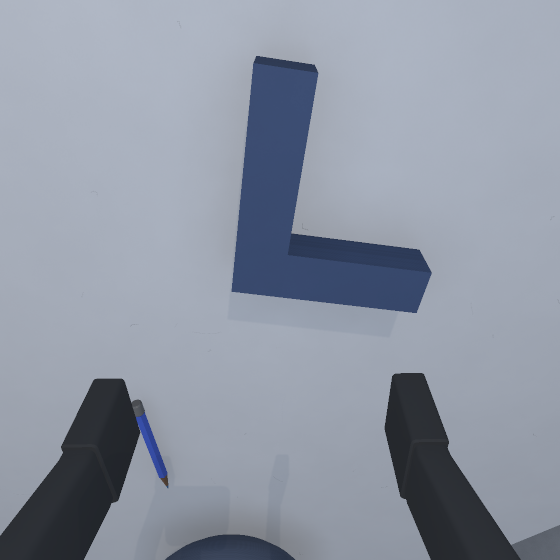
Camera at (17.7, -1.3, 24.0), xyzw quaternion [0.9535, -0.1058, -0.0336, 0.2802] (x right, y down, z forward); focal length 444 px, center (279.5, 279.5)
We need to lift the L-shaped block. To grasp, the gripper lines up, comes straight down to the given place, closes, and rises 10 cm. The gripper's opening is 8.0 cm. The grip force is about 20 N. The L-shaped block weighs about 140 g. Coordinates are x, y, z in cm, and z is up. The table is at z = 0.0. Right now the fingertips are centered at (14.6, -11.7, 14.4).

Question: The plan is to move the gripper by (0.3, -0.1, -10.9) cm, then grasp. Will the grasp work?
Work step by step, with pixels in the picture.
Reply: Open fingertips: (199, 244) and (352, 240)
Their height above the table: 3.5 cm
Way in: clear.
Between the pads: nothing. They close 0.8 cm short of it.
Answer: No
